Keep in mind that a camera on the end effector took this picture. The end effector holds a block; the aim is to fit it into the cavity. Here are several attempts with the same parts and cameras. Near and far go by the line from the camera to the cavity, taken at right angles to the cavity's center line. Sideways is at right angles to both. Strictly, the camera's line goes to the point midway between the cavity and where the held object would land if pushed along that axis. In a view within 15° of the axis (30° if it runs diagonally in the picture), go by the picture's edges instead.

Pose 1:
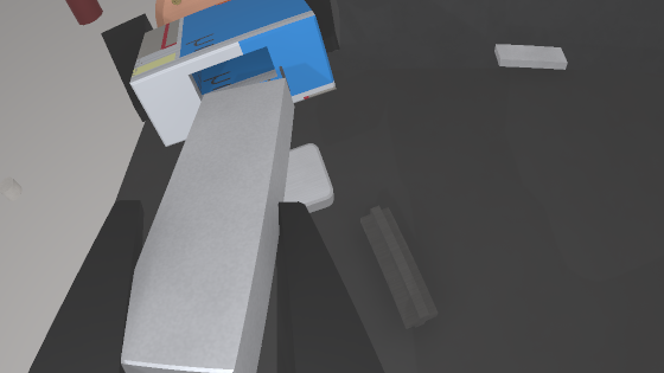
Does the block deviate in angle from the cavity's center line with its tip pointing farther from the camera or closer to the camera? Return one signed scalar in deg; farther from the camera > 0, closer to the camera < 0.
-2
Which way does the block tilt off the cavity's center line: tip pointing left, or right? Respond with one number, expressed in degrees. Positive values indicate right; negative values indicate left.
14
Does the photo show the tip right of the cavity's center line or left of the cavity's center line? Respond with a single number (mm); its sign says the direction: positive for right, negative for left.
3.7
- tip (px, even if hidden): (249, 99)
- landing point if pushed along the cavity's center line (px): (245, 80)

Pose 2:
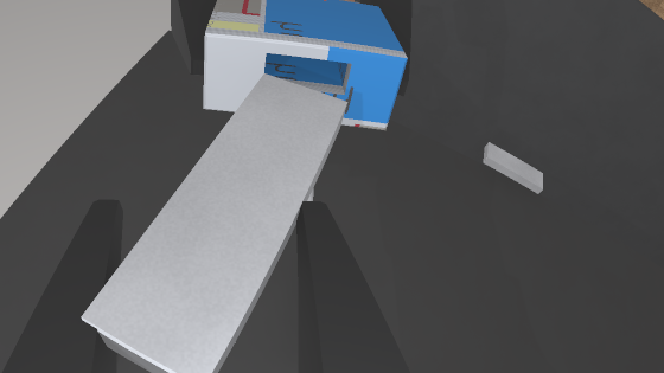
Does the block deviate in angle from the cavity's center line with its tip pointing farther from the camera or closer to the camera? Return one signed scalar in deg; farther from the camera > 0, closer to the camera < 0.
-2
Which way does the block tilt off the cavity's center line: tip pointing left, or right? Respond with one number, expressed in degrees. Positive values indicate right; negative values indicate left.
21
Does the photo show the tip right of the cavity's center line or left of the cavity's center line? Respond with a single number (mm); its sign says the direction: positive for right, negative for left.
-1.8
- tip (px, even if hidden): (303, 99)
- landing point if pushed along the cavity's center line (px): (301, 79)

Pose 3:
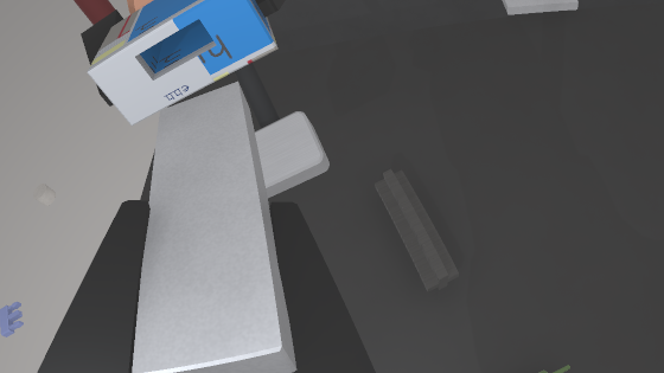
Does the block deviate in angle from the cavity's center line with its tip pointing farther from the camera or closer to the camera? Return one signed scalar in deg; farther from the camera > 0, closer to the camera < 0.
1
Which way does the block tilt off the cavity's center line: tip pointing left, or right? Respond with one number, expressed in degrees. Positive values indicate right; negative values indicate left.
-2
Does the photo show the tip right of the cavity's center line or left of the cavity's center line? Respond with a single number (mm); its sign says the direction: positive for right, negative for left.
11.7
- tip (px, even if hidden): (204, 108)
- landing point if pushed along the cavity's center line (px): (205, 71)

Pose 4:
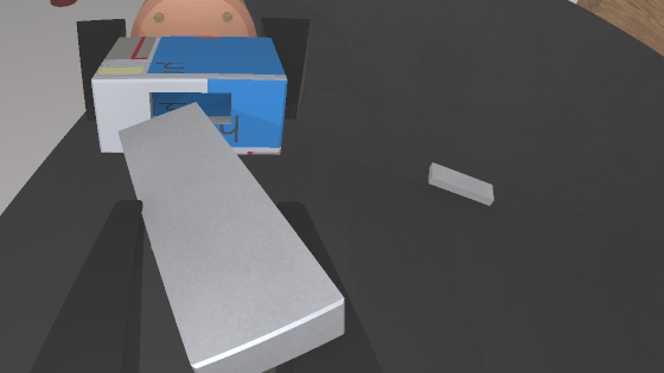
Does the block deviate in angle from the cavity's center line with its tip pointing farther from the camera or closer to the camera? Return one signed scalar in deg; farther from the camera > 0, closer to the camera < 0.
7
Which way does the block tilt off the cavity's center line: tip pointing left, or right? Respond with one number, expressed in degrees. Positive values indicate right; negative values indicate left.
-17
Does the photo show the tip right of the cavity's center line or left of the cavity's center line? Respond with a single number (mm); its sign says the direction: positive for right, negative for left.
-8.1
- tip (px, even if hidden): (161, 129)
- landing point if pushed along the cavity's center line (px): (164, 114)

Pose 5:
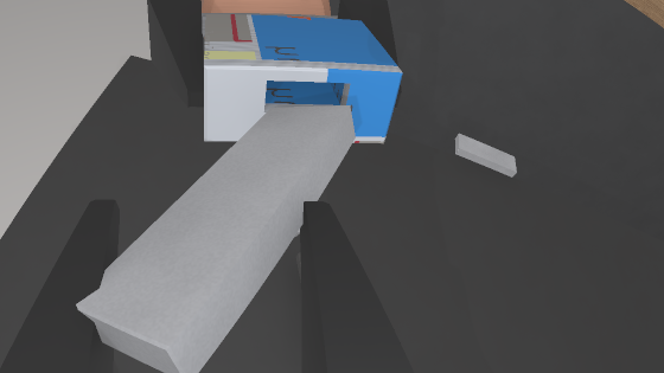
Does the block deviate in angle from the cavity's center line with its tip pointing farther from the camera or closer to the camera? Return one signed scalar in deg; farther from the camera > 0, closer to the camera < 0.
15
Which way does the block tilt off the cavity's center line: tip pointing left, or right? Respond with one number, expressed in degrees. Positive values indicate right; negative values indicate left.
29
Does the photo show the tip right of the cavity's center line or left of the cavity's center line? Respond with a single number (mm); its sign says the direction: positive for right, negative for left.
-0.6
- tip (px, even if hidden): (313, 121)
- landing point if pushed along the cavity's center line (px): (307, 103)

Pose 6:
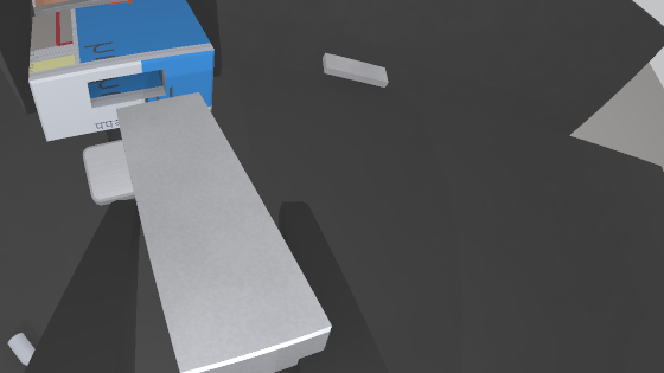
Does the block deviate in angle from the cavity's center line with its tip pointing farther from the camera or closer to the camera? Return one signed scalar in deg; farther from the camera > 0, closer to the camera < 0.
11
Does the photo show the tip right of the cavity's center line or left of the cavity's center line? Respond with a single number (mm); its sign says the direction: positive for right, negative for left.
7.8
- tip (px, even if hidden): (159, 113)
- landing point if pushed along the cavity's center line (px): (147, 75)

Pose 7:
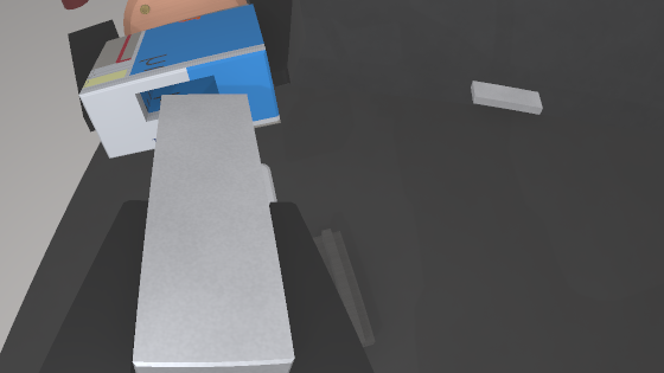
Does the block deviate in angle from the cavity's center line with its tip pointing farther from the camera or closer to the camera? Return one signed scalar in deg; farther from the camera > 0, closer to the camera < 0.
1
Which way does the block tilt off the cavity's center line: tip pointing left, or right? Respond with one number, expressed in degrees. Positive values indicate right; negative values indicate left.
-2
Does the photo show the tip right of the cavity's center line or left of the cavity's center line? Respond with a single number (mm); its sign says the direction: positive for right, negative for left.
8.5
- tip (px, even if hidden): (204, 107)
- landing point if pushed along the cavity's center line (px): (204, 92)

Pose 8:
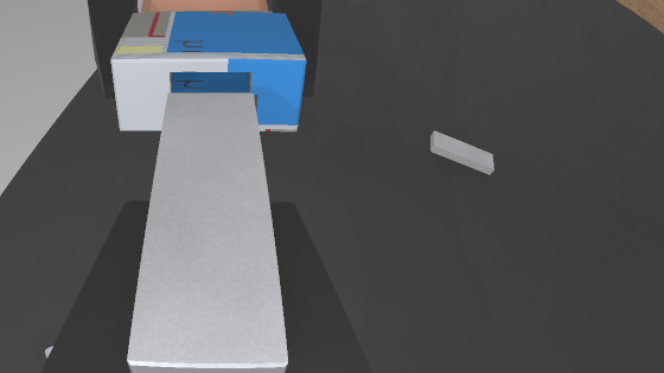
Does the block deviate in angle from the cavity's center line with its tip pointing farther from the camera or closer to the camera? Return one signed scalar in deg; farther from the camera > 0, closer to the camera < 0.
0
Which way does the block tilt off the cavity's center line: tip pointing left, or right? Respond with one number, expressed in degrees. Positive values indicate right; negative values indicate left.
0
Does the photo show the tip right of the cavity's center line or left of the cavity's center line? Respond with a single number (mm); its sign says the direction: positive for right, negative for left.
0.0
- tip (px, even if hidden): (210, 106)
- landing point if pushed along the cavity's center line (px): (210, 87)
